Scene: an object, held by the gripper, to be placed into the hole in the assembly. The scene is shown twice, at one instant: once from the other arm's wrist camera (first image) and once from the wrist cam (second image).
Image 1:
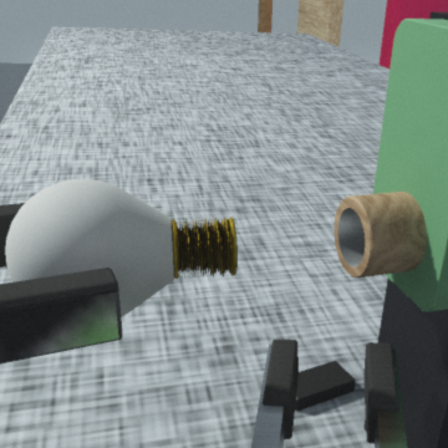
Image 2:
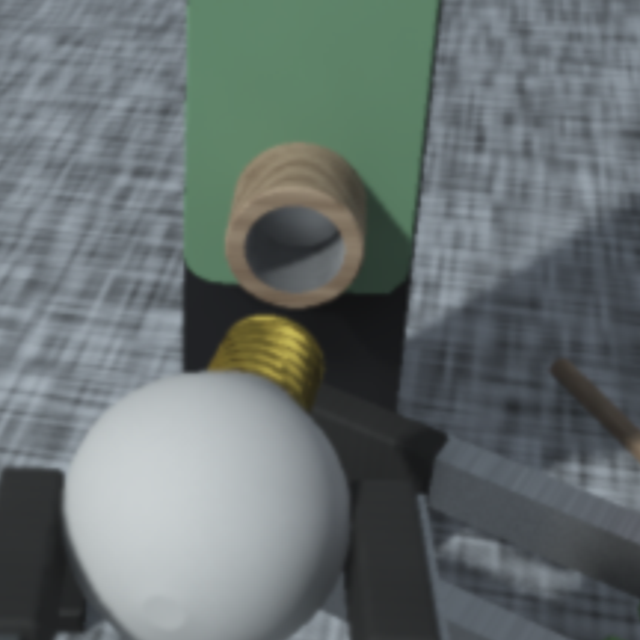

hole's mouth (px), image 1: (350,237)
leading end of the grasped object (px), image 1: (234,246)
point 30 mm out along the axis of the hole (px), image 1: (233,251)
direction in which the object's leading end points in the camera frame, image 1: [0.98, -0.05, 0.19]
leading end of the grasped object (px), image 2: (273,358)
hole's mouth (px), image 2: (293,250)
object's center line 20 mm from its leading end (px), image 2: (233,449)
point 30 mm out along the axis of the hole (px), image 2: (280,365)
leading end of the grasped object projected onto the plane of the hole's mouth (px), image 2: (287,245)
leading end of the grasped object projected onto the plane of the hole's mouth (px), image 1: (349,233)

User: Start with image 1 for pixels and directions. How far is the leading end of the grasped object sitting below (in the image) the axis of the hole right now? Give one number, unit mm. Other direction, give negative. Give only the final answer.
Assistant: -1.0

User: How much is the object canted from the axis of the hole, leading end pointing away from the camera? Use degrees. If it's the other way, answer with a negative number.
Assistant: -8.5

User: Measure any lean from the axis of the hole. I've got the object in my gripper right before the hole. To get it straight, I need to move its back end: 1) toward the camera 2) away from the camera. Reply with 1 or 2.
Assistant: 1

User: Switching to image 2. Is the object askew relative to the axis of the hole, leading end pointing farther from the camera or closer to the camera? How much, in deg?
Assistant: 1.0° closer

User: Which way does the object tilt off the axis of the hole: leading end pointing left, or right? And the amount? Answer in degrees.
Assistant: 9.3° right

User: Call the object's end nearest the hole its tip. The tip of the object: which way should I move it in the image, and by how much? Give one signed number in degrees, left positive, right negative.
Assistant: 9.3°
